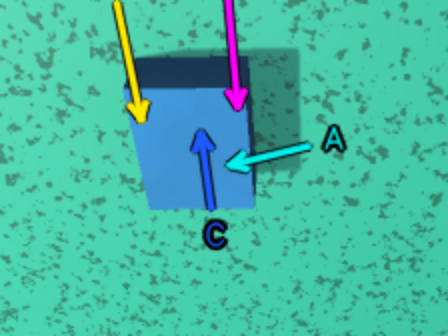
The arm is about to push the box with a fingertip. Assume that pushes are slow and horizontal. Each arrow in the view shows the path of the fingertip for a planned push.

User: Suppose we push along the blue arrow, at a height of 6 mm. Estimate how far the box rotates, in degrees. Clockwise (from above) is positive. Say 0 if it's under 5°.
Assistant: 0
